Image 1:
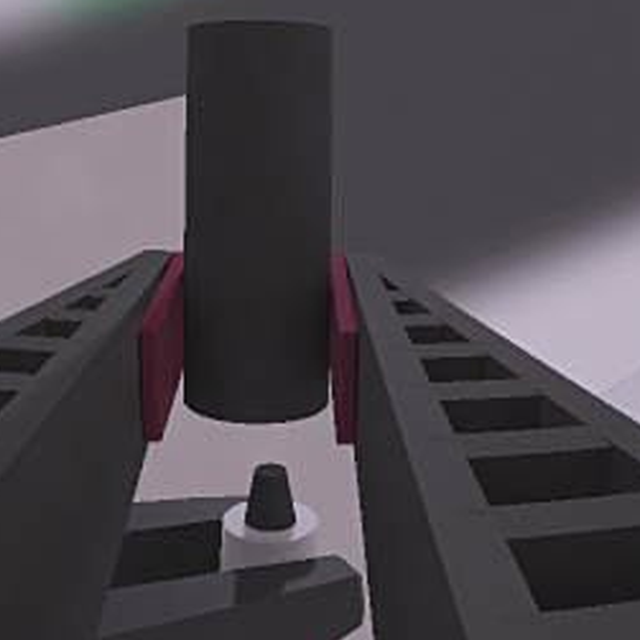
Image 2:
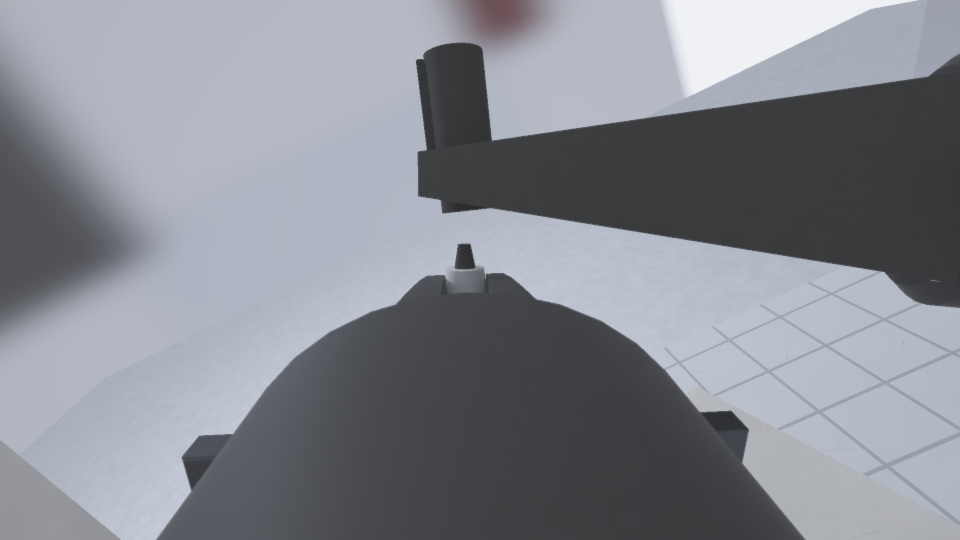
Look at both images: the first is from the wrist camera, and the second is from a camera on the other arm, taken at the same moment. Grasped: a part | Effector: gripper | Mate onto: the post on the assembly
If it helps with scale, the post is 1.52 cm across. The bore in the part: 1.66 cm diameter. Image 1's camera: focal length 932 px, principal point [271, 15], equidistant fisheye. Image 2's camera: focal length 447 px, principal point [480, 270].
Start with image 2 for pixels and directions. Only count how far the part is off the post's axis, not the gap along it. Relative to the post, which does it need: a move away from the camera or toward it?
away
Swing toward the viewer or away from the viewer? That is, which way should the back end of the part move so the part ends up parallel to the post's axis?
Toward
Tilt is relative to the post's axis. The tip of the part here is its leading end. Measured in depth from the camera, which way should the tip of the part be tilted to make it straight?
Away from the camera
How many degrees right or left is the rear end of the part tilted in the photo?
5° left.
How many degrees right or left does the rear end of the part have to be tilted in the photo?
5° right.
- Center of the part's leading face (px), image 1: [255, 403]
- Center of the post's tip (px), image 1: [270, 469]
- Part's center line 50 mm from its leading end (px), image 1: [260, 34]
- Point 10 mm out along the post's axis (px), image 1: [270, 406]
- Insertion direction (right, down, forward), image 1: [0.00, 1.00, -0.04]
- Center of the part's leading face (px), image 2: [470, 210]
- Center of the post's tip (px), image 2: [464, 244]
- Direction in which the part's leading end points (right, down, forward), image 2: [0.11, 0.98, 0.14]
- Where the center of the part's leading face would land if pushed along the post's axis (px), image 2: [471, 245]
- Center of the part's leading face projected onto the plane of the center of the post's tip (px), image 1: [255, 480]
